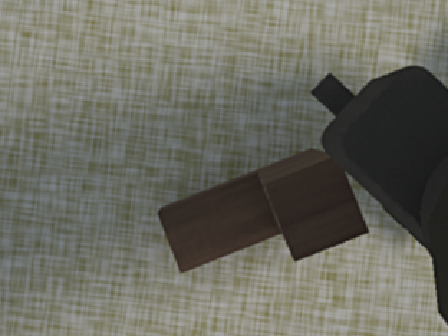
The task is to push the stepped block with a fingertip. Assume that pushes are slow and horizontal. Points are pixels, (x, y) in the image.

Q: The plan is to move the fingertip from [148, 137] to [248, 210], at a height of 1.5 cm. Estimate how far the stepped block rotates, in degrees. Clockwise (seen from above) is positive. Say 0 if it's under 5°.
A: -25

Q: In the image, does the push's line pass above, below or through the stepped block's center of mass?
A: Below it

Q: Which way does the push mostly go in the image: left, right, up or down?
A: right
